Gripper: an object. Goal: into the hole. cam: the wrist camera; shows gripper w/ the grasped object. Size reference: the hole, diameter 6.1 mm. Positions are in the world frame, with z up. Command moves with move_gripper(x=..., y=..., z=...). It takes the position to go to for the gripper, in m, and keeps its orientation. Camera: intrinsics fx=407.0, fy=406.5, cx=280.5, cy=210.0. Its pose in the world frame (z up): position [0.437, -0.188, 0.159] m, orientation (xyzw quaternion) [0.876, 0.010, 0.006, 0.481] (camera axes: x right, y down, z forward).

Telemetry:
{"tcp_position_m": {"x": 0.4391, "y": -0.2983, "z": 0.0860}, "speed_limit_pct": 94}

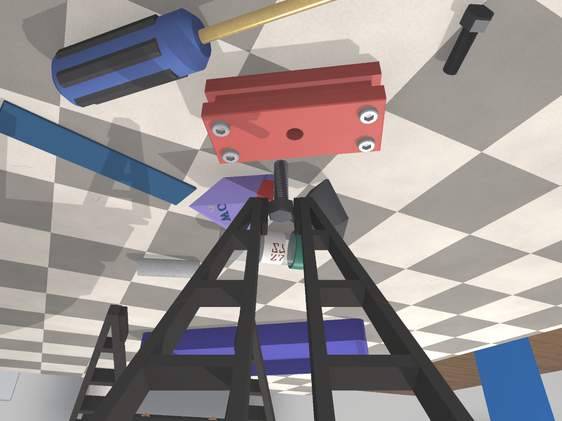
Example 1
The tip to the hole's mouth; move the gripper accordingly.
move_gripper(x=0.4438, y=-0.2938, z=0.0762)
